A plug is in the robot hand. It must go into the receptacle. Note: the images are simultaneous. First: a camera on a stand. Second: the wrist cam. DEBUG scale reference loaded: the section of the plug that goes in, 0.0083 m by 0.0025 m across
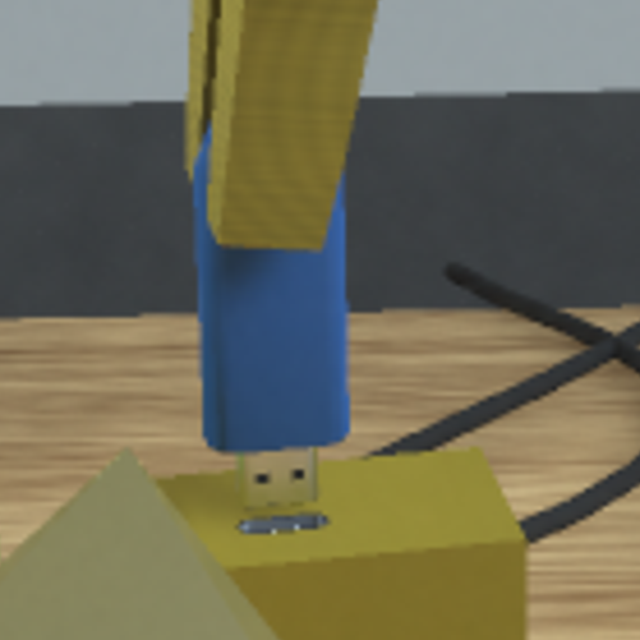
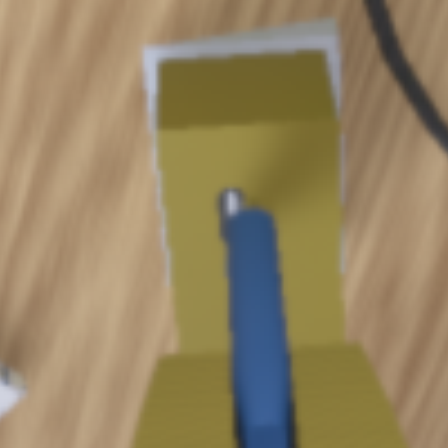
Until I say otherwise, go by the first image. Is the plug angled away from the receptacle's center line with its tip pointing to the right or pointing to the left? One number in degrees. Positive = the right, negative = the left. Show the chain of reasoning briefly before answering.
Tip at (279, 501)
20 mm back along its center line: (273, 320)
If it were straight, that would be at (273, 320)
The difference has a component of 0.0 px to the left
At about 9.99 px/mm, that's 0.0 / 9.99 = 0.0 mm
Its rear end leans asin(0.0 / 20) = 0° that way
Final answer: 0
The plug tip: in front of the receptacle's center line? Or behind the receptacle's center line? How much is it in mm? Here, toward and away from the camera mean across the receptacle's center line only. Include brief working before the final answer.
The first image: tip at (279, 501), receptacle at (283, 523)
The second image: tip at (250, 222), receptacle at (232, 217)
Let g be the gap along the axis, d the offset away from the first image's camera, and s the offset to the right in the first image
s ≈ -0.4 mm
In the first image it looks 2.4 mm out along the axis: 0.9 g + 0.43 d = 2.4
In the second image it looks 2.2 mm across the axis (right is positive): 0.99 d - 0.13 s = 2.2
Solving: g = 1.6 mm, d = 2.2 mm
Final answer: 2.2 mm behind
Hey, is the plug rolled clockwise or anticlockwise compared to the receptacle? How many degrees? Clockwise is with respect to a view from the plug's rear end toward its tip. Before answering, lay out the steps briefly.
Across its tip, its midline runs from (239, 504) to (318, 497)
Matched to the receptacle, that would run from (239, 504) to (318, 497)
So it's rolled about 0°
Final answer: 0°
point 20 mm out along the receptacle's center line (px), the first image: (277, 343)
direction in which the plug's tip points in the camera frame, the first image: [0.00, 0.90, 0.44]
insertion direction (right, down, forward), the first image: [0.00, 0.90, 0.44]
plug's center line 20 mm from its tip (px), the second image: (257, 320)
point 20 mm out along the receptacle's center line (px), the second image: (237, 314)
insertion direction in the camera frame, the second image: [-0.05, -0.42, 0.91]
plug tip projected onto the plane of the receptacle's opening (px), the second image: (250, 216)
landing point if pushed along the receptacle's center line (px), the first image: (279, 514)
